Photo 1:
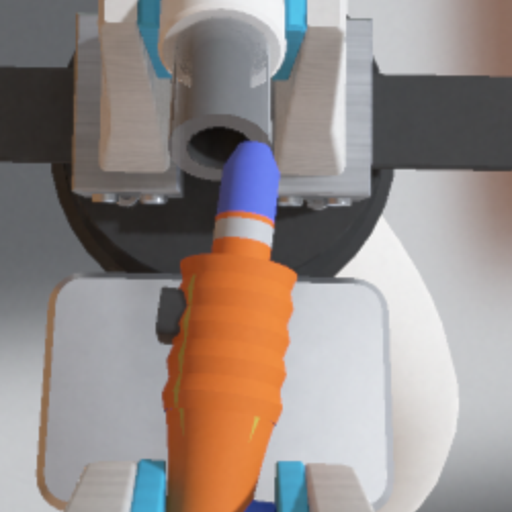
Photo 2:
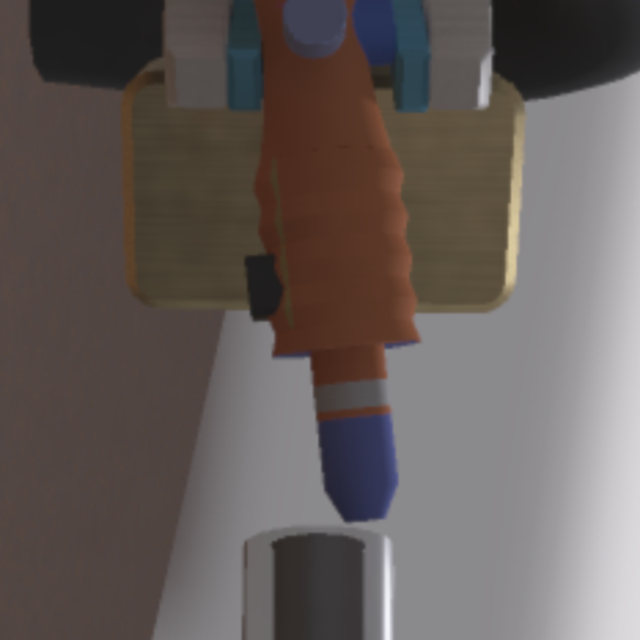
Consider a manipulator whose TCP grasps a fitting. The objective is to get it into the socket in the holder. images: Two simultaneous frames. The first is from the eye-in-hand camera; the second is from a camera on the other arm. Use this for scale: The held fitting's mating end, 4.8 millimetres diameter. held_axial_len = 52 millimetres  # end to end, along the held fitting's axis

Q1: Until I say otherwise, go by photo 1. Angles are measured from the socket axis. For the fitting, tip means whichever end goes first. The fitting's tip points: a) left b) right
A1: b

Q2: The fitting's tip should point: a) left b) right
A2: a

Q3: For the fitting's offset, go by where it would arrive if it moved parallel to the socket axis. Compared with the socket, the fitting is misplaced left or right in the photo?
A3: Right

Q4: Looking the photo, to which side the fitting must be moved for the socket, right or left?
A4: Left

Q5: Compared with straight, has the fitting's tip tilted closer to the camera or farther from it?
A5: Closer to the camera.

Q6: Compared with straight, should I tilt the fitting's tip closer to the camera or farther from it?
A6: Farther from the camera.

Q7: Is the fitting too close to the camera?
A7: Yes.

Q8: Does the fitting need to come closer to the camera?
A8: No.
